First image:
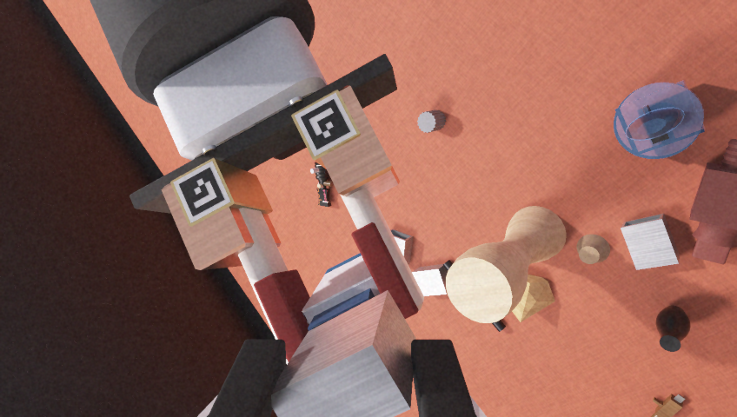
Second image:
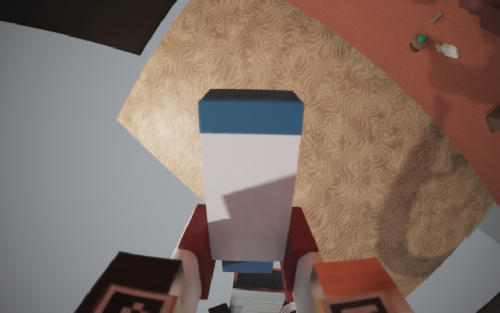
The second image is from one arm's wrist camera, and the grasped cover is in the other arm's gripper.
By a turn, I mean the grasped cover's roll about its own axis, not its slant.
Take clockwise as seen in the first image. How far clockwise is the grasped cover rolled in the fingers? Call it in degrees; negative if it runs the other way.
-30.5
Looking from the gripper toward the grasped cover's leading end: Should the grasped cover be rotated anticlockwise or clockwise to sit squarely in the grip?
clockwise
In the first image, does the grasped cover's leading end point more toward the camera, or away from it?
away
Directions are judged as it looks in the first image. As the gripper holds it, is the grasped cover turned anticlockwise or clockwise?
anticlockwise
